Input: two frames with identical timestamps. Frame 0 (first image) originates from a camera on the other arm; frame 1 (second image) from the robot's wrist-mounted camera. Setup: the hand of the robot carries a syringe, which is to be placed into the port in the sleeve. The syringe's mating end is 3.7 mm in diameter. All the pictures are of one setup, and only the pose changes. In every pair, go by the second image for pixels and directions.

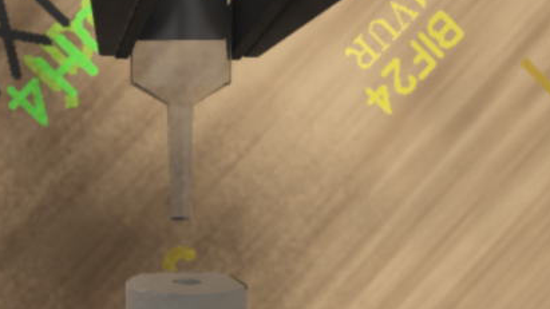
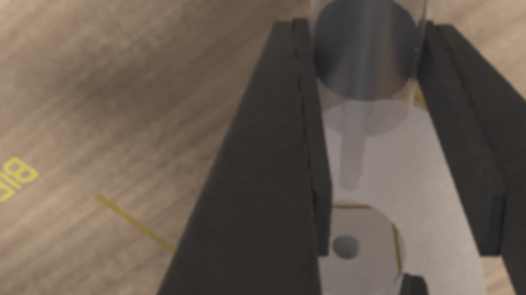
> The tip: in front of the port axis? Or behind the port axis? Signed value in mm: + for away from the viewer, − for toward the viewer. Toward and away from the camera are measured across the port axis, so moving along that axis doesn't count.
5
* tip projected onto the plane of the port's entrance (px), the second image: (344, 219)

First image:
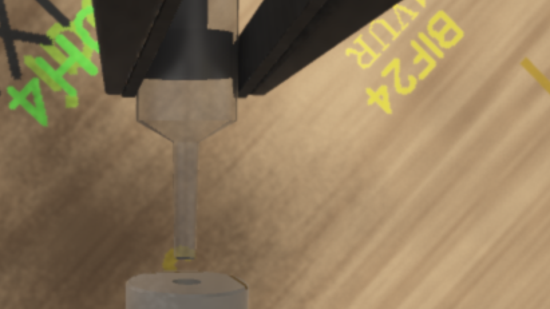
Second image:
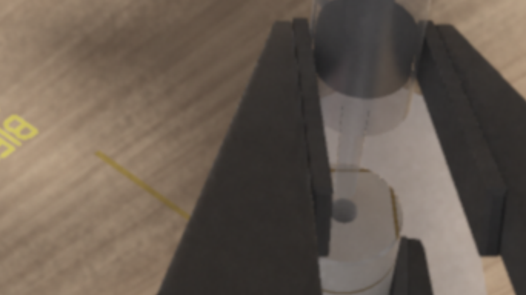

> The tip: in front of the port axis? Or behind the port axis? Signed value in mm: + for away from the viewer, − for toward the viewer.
1
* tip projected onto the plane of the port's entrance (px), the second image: (342, 203)

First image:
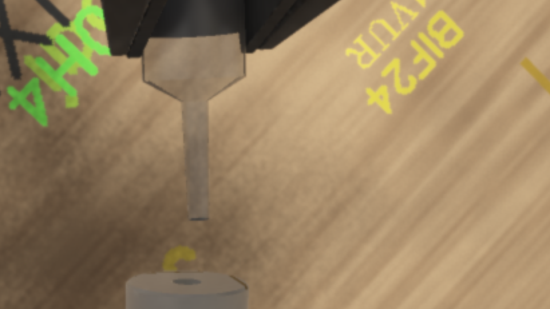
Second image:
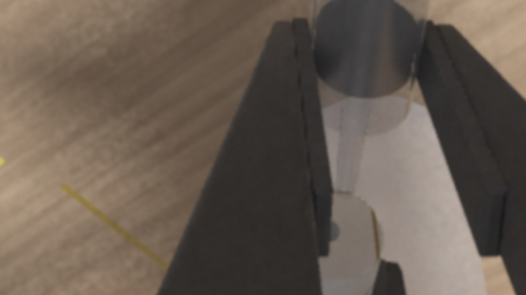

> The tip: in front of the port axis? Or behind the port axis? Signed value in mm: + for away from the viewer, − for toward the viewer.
0
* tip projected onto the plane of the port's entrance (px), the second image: (336, 230)

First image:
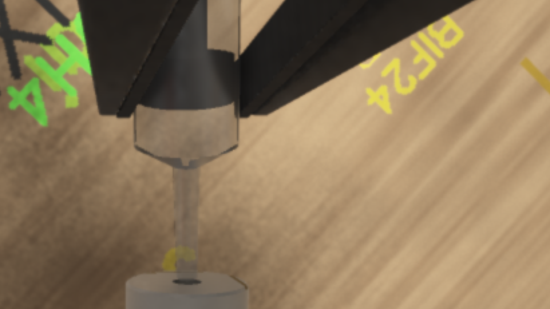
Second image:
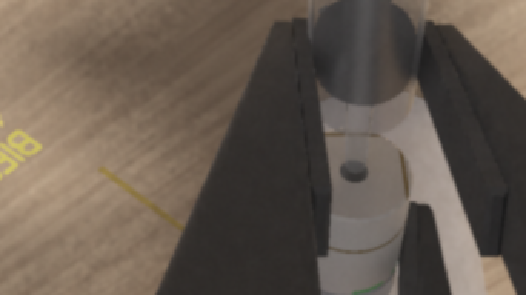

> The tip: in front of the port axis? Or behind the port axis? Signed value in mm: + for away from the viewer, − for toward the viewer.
1
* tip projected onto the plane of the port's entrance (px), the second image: (355, 166)

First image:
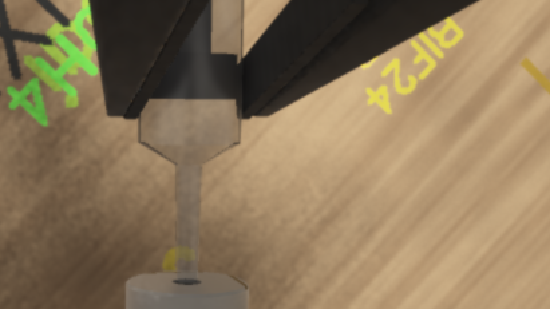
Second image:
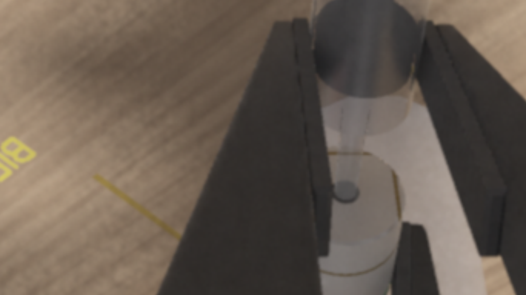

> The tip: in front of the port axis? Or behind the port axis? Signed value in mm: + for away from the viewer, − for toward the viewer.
0
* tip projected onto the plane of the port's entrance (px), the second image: (345, 191)

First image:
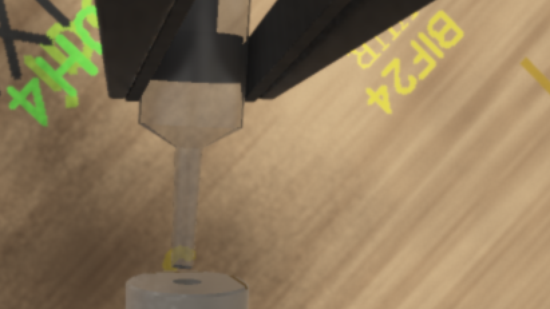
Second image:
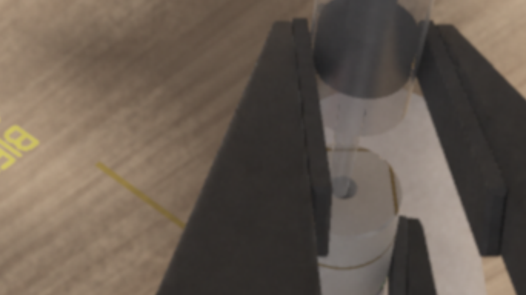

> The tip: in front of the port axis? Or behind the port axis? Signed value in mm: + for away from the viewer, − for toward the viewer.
-3
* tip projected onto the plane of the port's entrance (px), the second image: (335, 201)
